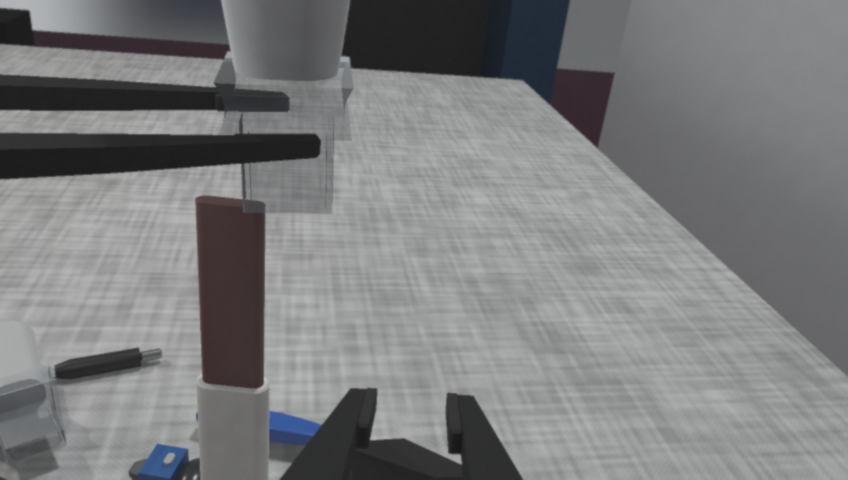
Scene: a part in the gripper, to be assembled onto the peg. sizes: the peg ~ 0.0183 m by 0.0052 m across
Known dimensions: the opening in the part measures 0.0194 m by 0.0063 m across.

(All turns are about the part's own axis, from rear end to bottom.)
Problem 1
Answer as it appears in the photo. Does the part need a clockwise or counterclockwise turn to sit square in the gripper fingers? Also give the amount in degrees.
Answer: 14 degrees counterclockwise
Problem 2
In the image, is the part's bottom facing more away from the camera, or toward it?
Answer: Away
